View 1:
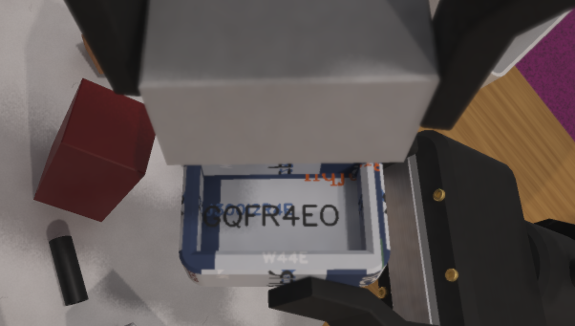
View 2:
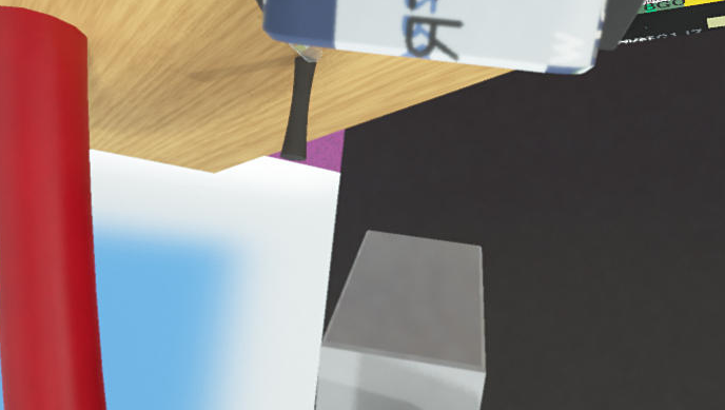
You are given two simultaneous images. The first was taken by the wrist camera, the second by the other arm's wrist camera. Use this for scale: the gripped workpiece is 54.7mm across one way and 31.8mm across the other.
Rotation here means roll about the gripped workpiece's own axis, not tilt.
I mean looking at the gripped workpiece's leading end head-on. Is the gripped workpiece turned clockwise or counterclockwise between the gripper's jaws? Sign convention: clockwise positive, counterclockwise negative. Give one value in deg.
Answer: 8.9

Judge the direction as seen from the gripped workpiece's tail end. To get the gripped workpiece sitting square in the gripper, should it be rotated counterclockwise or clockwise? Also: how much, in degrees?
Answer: Clockwise, 8.9°

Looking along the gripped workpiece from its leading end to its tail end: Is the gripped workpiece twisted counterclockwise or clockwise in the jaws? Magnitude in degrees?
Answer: Clockwise, 8.9°
